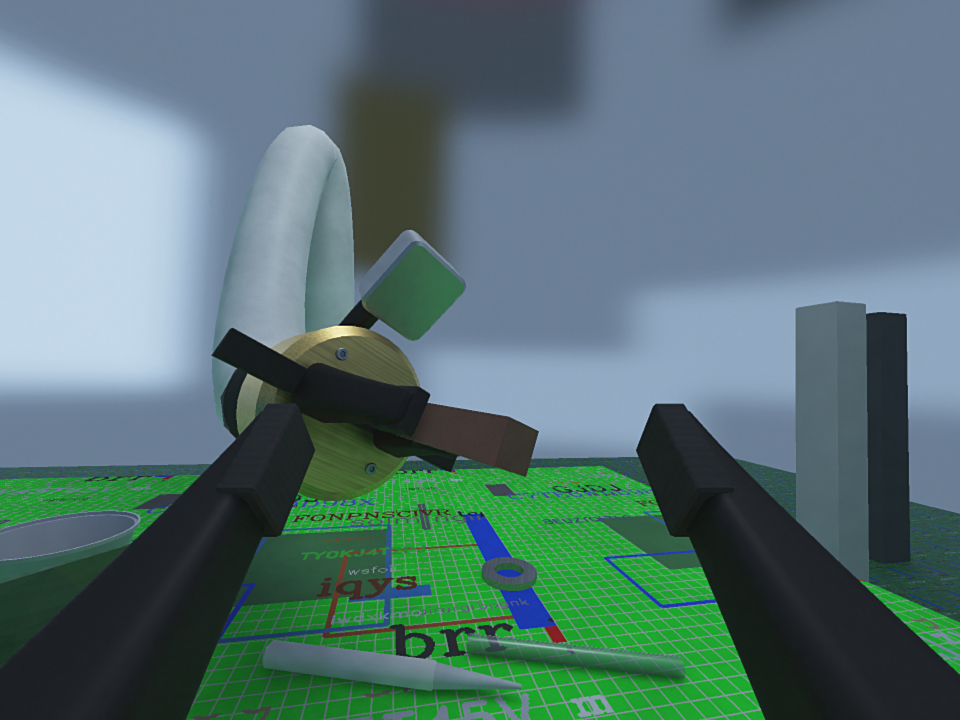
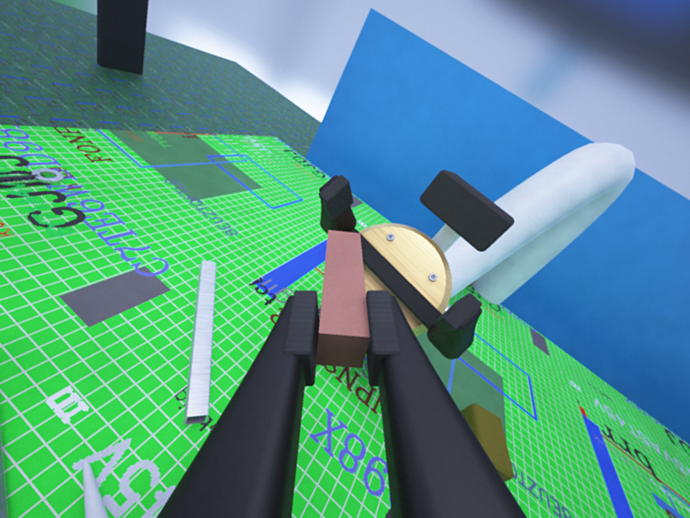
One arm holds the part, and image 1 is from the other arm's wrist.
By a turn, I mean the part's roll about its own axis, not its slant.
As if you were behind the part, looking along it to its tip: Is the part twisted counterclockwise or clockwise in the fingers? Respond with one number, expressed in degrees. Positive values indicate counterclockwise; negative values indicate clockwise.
-7
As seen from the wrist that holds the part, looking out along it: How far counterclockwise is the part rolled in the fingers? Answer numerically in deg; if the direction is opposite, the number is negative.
-7
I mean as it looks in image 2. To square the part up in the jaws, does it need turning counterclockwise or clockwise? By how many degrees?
counterclockwise, 7 degrees
